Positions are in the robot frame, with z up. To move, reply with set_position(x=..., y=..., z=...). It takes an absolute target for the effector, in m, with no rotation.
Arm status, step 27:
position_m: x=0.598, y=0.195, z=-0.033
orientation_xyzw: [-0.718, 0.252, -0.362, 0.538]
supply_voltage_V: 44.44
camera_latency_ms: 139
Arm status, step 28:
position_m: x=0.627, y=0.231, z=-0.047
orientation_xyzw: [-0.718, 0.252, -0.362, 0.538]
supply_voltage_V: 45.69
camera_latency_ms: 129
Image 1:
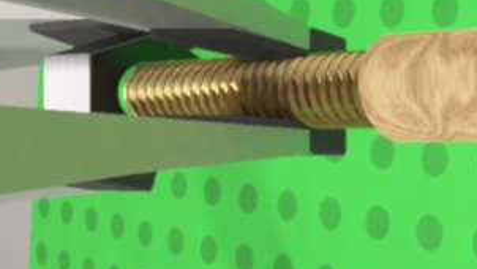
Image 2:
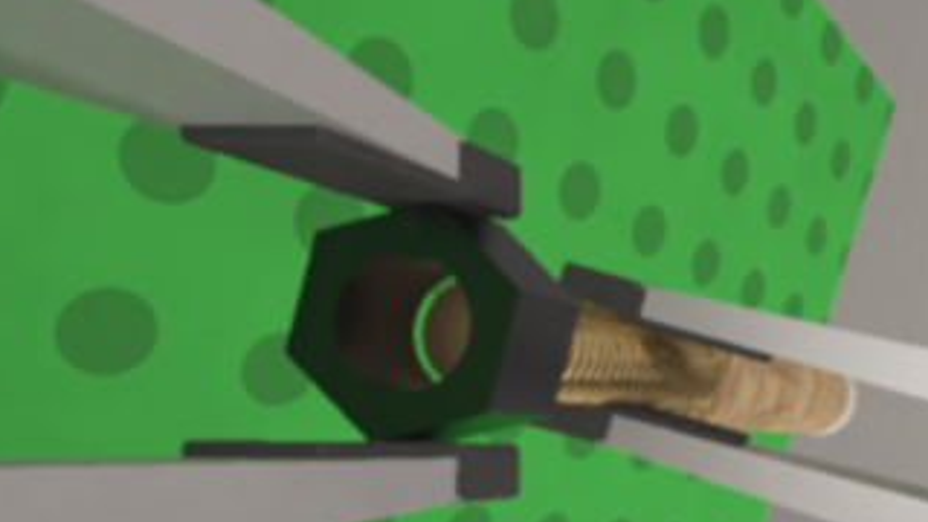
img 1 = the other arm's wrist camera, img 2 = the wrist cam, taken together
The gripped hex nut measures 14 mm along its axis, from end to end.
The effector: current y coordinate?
0.231
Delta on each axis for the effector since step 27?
x=0.029, y=0.036, z=-0.014
